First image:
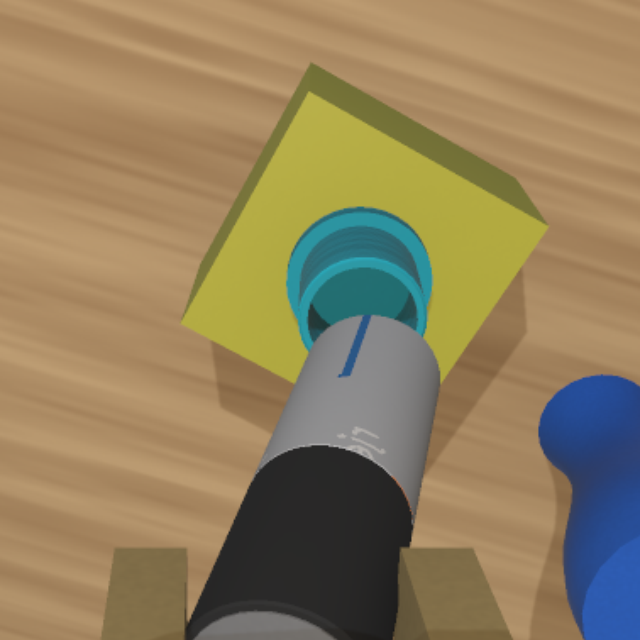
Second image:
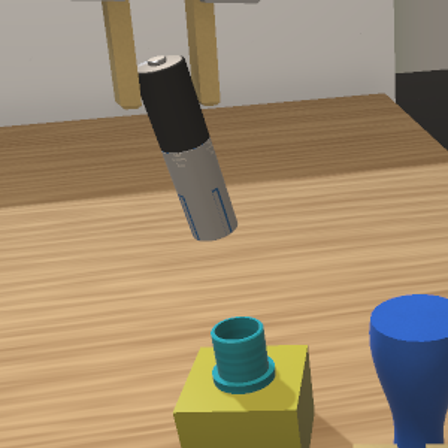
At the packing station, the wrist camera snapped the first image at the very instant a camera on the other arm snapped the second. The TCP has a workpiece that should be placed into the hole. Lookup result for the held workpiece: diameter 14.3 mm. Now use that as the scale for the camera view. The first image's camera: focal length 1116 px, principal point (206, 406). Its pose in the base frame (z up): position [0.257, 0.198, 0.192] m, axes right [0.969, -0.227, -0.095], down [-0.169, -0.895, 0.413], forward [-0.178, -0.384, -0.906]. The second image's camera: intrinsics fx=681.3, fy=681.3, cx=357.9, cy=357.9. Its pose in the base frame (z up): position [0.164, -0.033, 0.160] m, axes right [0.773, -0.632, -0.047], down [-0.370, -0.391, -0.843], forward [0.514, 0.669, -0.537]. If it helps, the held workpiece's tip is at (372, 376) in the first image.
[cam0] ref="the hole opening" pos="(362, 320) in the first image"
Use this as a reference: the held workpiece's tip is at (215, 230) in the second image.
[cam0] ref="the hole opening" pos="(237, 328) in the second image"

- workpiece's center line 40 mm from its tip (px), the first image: (301, 601)
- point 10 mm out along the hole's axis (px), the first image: (364, 347)
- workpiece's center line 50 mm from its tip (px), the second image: (157, 63)
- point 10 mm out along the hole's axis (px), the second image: (232, 301)
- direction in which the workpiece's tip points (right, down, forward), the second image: [0.17, 0.76, 0.63]
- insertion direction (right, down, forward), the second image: [0.05, 0.84, 0.54]
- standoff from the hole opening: 32.5 mm
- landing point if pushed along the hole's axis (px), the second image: (231, 321)
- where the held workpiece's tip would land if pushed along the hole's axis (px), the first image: (362, 280)
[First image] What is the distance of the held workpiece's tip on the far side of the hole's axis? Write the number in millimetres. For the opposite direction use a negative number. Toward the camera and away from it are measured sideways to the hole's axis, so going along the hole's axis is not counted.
-5.5
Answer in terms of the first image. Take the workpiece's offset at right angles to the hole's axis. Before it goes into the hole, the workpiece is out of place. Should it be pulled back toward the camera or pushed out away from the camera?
Pushed out
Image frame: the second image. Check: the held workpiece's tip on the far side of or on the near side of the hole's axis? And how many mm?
far side, 5.3 mm
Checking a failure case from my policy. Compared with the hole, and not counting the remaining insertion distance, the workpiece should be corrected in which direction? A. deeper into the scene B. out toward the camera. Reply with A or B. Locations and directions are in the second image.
B
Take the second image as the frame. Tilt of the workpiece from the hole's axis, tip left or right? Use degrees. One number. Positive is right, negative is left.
9
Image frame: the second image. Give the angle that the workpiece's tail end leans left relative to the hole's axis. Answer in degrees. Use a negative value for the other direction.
9
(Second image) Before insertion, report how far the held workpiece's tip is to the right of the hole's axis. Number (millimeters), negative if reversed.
-1.5
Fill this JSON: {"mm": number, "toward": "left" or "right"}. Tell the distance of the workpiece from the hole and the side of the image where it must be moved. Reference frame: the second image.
{"mm": 1.5, "toward": "right"}
